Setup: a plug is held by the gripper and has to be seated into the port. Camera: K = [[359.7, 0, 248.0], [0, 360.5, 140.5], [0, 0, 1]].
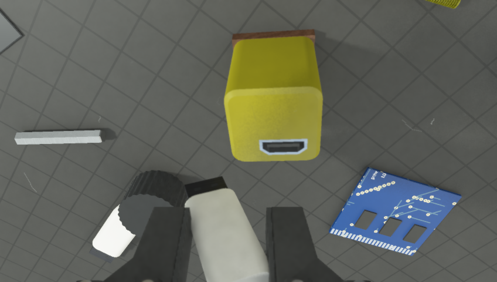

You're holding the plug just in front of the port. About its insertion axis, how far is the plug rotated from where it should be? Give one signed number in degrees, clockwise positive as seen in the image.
+5°
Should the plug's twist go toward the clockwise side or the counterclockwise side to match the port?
counterclockwise
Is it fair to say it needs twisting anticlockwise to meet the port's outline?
Yes
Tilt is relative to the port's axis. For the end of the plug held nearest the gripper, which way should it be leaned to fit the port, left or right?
left
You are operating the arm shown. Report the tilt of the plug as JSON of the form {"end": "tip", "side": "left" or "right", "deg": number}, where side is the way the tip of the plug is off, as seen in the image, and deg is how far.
{"end": "tip", "side": "left", "deg": 22}
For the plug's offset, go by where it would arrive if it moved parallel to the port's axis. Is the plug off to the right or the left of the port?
It's off to the left.
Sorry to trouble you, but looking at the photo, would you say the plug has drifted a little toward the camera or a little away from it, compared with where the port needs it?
away
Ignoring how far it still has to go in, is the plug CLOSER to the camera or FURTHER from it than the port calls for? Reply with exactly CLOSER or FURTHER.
FURTHER
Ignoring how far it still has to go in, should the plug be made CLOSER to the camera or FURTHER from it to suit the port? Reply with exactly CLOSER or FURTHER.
CLOSER
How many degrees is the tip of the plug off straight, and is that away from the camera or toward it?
11°, away from the camera
